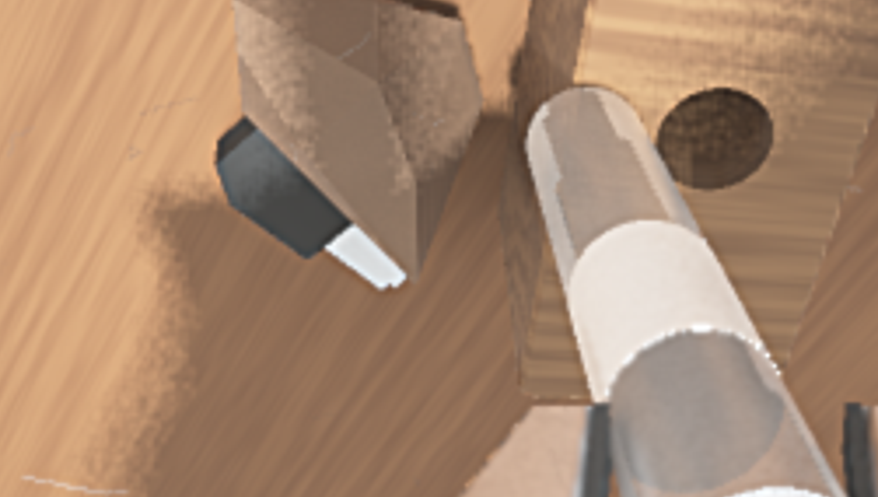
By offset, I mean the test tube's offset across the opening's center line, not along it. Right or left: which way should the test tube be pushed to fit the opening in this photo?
It should be pushed to the right.
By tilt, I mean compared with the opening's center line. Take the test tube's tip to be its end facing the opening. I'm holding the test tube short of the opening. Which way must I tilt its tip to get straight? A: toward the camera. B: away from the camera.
A
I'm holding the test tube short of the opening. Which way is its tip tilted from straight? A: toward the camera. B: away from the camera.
B
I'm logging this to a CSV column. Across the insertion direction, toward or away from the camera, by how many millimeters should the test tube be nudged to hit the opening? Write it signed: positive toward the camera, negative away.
-8
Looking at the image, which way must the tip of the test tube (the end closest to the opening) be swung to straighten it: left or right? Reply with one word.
right
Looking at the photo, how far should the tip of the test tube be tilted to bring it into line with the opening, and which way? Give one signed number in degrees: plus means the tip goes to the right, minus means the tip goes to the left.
5°
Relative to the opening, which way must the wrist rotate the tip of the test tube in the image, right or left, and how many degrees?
Right, 5 degrees
